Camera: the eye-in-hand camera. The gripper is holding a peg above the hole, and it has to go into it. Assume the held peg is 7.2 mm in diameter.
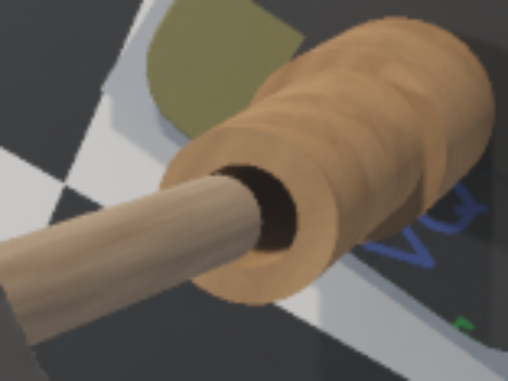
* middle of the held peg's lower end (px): (218, 218)
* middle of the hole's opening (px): (244, 216)
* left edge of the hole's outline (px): (192, 206)
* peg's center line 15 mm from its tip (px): (130, 251)
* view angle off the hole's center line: 24.9°
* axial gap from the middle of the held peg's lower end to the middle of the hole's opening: 9.3 mm
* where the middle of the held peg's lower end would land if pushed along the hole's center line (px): (258, 191)
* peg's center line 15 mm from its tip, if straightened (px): (144, 270)

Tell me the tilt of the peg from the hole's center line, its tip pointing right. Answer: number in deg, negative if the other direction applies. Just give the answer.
4.7

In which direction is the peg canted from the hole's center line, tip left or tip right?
right

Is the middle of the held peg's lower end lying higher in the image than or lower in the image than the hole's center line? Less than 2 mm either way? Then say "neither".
higher

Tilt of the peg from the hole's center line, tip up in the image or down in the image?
down
